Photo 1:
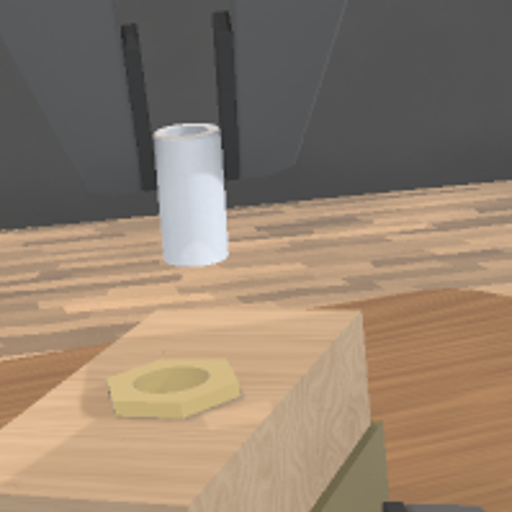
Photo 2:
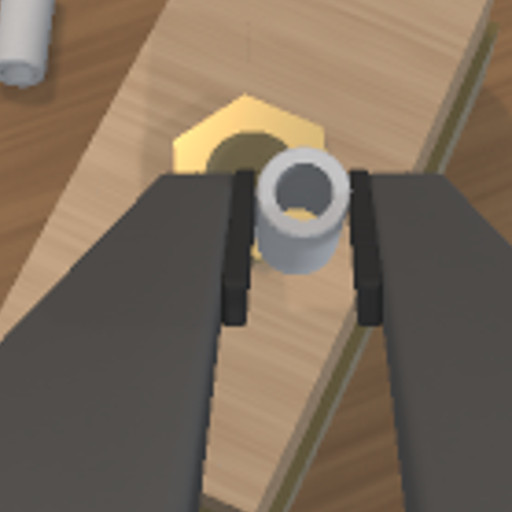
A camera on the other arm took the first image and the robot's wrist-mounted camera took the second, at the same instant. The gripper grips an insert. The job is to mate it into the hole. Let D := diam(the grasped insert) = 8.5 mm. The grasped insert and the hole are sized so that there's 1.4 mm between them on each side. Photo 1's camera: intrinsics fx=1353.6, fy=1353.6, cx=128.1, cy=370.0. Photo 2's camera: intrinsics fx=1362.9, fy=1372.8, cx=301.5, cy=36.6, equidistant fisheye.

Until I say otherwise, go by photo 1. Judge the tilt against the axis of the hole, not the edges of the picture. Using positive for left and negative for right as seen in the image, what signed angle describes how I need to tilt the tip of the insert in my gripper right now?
-3°

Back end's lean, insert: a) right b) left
a

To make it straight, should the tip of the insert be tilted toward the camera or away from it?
The tip should be tilted 4° toward the camera.

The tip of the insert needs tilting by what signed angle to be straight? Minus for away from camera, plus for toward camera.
+4°

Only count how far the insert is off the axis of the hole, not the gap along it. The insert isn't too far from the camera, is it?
No, it isn't.

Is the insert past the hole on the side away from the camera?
No

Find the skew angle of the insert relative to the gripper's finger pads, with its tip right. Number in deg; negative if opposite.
-3

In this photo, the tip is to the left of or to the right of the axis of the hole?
right

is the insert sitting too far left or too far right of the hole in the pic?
too far right

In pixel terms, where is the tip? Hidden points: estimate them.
x=195, y=256

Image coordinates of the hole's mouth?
x=171, y=379

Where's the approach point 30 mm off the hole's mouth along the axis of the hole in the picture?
x=144, y=176

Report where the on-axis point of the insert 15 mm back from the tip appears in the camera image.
x=187, y=143

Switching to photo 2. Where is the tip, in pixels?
x=296, y=234

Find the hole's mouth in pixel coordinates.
x=251, y=174

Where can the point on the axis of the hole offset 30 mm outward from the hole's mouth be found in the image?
x=241, y=70

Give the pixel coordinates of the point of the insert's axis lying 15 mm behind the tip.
x=303, y=196

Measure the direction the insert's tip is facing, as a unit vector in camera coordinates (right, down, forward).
[-0.04, 0.37, 0.93]

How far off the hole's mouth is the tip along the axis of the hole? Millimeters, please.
21.3 mm

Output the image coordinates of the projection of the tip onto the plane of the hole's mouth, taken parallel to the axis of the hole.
x=297, y=290

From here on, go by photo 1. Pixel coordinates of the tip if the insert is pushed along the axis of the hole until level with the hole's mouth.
x=214, y=408

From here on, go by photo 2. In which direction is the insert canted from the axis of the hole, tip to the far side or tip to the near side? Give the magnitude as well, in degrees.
far side, 5 degrees
